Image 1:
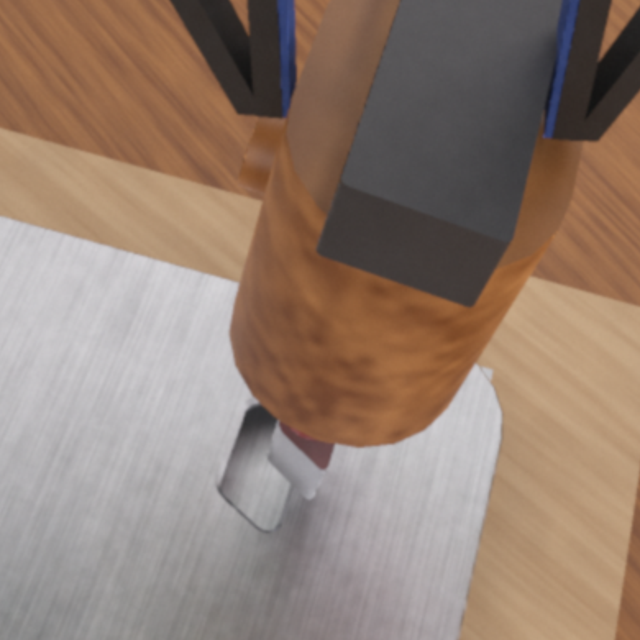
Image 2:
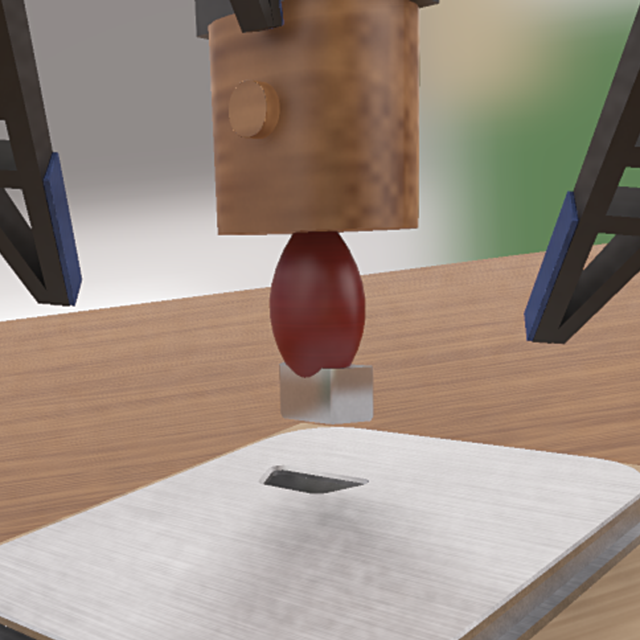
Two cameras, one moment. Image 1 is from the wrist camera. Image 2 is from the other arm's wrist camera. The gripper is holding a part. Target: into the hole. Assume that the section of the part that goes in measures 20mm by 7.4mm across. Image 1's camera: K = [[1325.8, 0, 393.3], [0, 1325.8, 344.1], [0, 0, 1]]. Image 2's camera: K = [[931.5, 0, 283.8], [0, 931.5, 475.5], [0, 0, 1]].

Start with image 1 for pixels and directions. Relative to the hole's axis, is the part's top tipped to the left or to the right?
Right
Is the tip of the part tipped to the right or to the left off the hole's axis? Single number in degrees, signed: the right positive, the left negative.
-6.3
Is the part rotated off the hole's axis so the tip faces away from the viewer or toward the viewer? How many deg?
1.1 degrees away
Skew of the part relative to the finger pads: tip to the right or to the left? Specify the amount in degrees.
12.3 degrees left
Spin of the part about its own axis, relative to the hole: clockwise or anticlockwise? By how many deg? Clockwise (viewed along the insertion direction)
0.1 degrees anticlockwise
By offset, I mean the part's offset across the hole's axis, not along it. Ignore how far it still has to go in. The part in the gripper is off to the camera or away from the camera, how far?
To the camera, 1 mm.
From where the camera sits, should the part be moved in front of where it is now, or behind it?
behind
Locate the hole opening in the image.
(265, 452)
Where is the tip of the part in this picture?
(304, 428)
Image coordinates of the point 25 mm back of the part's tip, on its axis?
(345, 333)
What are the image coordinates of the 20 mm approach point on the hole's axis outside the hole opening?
(275, 379)
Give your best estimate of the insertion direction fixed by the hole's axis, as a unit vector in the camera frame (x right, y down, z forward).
[-0.14, 0.53, 0.84]
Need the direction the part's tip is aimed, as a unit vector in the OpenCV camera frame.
[-0.25, 0.49, 0.83]
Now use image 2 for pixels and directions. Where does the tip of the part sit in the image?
(318, 418)
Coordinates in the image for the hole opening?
(305, 480)
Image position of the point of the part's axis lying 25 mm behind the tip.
(316, 278)
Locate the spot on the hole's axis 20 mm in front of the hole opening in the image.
(294, 373)
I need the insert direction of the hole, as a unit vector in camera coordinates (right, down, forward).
[0.11, 0.95, 0.31]
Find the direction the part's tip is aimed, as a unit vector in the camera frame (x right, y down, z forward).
[0.03, 0.97, 0.23]
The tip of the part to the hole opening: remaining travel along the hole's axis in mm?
11 mm
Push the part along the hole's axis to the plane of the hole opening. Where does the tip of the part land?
(324, 472)
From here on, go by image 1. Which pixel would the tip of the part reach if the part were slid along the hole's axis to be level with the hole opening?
(298, 464)
